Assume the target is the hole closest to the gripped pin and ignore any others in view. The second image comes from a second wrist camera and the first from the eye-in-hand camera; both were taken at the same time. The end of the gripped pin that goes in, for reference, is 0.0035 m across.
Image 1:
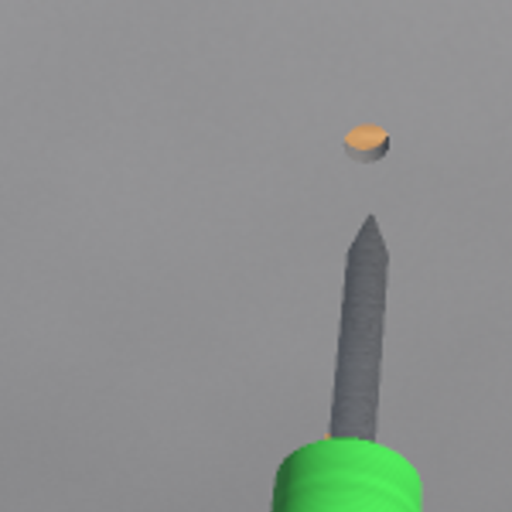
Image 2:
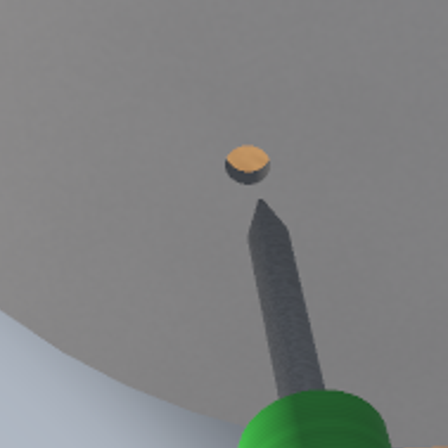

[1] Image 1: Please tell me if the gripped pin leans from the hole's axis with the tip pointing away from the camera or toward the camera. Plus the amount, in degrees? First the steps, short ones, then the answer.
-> If it were straight, the gripped pin would be seen about 36° from end-on
It's seen about 39° from end-on
Its tail end leans 39 - 36 = 3° away from the camera, so its tip points toward the camera
Final answer: Toward, 3°
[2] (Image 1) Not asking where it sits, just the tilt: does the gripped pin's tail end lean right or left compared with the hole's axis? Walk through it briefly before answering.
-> Tip at (371, 216)
30 mm back along its center line: (349, 475)
If it were straight, that would be at (396, 460)
The difference has a component of 48.5 px left
At about 13.76 px/mm, that's 48.5 / 13.76 = 3.5 mm
Its tail end leans asin(3.5 / 30) = 7° that way, so its tip points right
Final answer: Left
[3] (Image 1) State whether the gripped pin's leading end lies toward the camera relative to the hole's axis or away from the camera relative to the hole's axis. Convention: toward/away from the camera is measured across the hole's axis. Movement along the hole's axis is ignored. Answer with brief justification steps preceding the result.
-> Image 1: tip at (371, 216), hole at (366, 143)
Image 2: tip at (260, 201), hole at (247, 165)
Let g be the gap along the axis, d the offset away from image 1's camera, and s the offset to the right in image 1
s ≈ -0.3 mm
In image 1 it looks 6.2 mm out along the axis: 0.55 g + 0.83 d = 6.2
In image 2 it looks 3.1 mm out along the axis: 0.53 g - 0.75 d - 0.4 s = 3.1
Solving: g = 8.4 mm, d = 1.9 mm
Final answer: Away
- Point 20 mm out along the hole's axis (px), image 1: (381, 282)
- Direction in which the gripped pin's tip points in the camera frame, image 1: [0.13, -0.72, 0.68]
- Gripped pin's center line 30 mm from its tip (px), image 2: (310, 435)
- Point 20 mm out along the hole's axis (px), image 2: (245, 296)
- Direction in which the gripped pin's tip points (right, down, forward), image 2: [-0.13, -0.63, 0.76]
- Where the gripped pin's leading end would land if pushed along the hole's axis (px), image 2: (261, 150)
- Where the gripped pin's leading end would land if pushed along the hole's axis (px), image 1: (365, 162)
